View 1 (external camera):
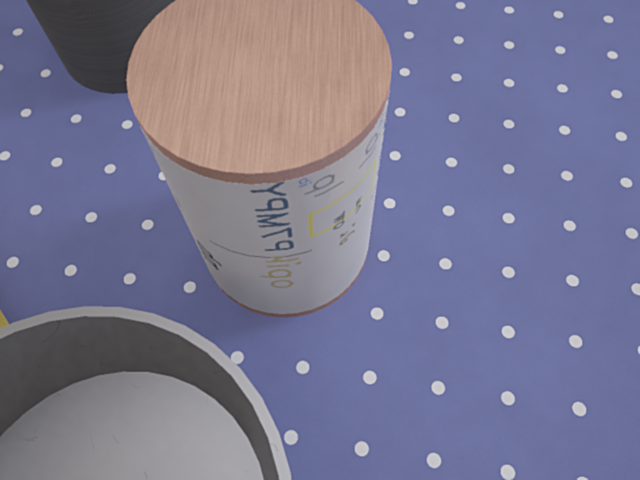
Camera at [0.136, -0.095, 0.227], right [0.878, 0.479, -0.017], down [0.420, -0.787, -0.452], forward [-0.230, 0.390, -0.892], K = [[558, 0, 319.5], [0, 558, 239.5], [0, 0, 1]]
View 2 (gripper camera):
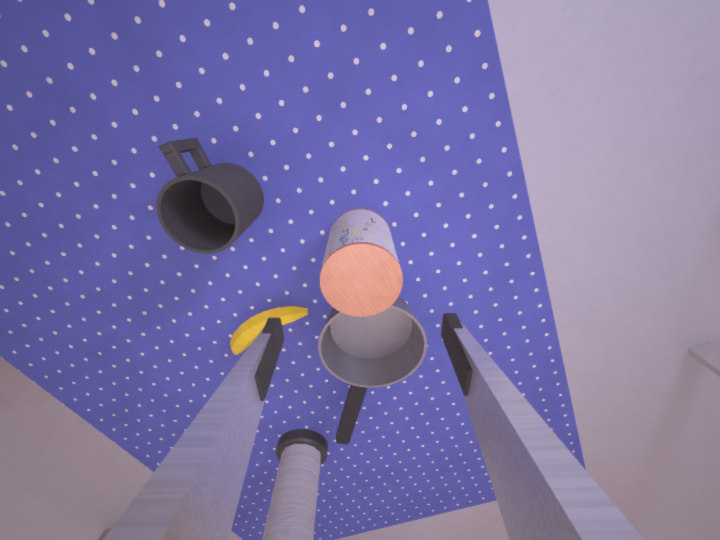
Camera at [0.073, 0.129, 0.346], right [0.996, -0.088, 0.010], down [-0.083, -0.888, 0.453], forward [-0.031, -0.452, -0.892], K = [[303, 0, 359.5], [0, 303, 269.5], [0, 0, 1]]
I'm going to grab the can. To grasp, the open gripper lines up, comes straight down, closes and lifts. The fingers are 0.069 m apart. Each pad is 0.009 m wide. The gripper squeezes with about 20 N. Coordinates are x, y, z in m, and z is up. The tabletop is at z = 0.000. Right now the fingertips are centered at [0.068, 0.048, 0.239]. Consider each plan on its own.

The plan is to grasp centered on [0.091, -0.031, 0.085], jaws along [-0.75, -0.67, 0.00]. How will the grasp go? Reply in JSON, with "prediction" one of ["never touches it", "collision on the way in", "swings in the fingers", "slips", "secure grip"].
{"prediction": "slips"}

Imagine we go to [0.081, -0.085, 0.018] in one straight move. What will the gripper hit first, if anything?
The can
